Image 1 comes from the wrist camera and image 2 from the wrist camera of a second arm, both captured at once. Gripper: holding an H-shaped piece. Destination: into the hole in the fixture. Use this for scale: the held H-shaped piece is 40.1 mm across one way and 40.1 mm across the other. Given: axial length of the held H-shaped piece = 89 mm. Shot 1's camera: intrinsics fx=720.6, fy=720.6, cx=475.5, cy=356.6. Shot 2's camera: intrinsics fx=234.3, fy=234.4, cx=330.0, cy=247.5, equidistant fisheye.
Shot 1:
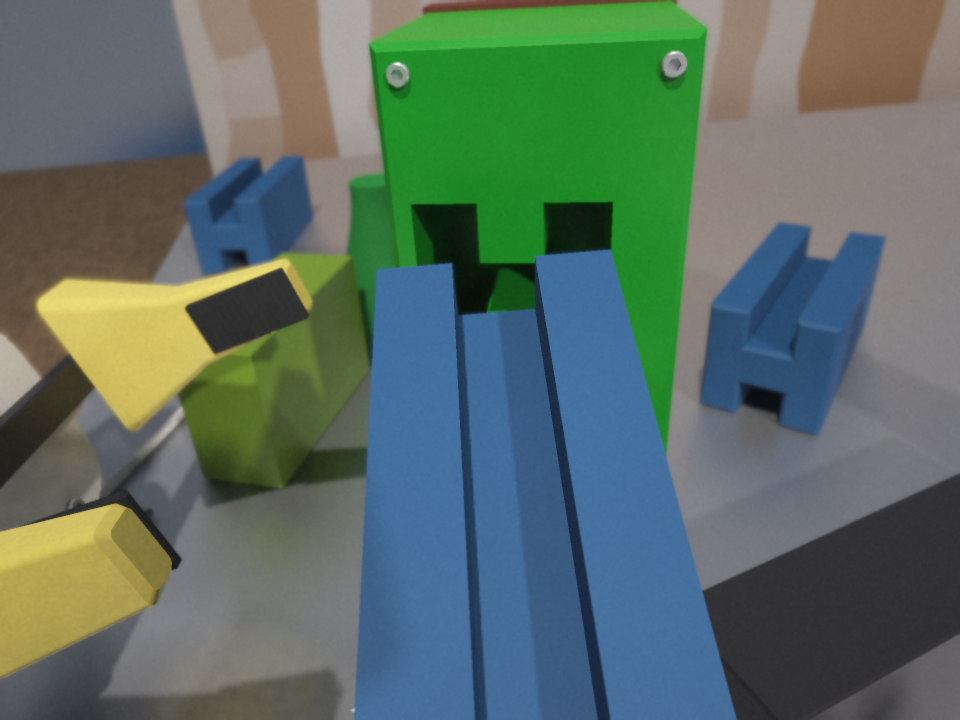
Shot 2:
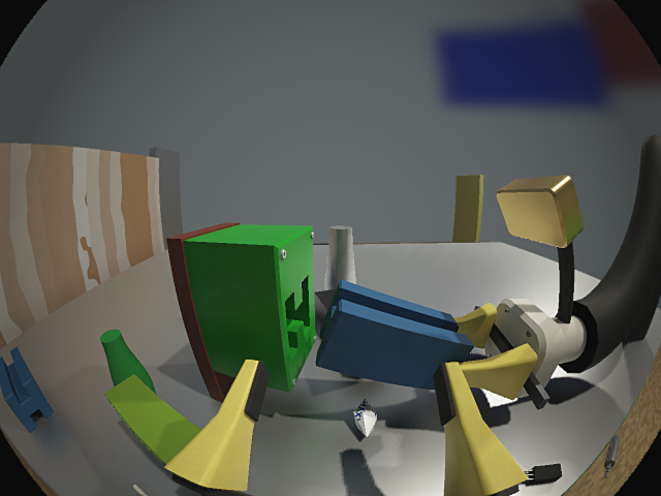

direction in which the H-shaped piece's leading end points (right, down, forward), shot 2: [-0.94, -0.33, -0.04]
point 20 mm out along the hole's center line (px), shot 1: [504, 339]
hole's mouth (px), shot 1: [512, 295]
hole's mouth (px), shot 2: [299, 316]
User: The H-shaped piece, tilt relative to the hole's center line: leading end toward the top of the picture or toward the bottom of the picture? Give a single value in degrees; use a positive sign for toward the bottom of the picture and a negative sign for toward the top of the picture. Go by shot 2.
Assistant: -11.5
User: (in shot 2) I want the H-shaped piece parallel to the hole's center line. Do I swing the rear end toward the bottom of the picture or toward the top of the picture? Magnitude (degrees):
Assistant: 11.5° up
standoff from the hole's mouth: 18.4 mm
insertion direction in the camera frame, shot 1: [0.13, -0.50, 0.86]
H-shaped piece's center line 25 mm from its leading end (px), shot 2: [366, 332]
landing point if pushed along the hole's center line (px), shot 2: [298, 316]
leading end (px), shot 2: [328, 320]
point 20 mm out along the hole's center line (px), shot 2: [331, 320]
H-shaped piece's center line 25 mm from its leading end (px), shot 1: [508, 441]
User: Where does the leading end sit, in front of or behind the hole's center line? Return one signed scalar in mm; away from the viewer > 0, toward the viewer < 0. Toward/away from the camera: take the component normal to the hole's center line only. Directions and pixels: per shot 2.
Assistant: -1.4
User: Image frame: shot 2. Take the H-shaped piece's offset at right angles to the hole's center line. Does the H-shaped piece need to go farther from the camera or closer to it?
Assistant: Farther from the camera, by 1.4 mm.
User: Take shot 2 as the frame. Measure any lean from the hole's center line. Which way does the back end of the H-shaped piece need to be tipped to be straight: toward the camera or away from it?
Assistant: The back end needs to be tipped toward the camera.
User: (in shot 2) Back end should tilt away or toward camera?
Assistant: toward
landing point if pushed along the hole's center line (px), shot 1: [506, 293]
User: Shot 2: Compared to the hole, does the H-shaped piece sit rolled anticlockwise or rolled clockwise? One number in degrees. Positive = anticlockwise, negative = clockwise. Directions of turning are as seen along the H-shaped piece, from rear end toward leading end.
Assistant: -0.2
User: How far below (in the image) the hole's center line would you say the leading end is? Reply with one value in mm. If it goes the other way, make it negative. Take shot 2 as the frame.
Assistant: 0.3
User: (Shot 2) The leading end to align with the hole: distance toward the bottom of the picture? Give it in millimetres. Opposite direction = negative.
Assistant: -0.3
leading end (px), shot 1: [497, 333]
